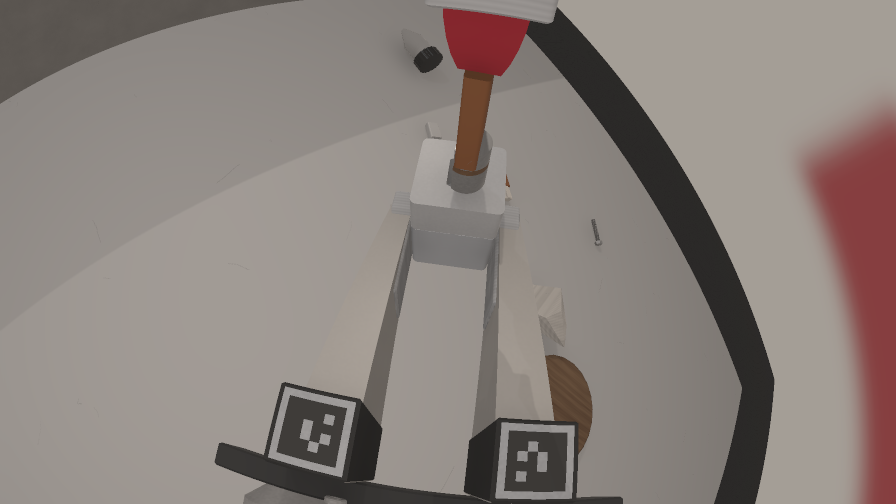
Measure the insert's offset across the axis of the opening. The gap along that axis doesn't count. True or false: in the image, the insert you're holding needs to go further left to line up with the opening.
True

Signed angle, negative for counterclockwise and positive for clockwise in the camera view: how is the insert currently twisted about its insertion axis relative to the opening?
5°

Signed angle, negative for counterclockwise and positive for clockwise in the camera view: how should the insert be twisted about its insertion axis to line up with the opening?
-5°

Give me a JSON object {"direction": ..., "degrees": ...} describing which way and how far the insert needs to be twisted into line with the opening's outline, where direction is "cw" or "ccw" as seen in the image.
{"direction": "ccw", "degrees": 5}

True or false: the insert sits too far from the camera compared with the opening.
False

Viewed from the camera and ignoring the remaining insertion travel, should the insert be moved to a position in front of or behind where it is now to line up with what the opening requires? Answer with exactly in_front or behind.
behind

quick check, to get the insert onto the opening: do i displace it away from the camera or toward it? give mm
away from the camera, 4.2 mm
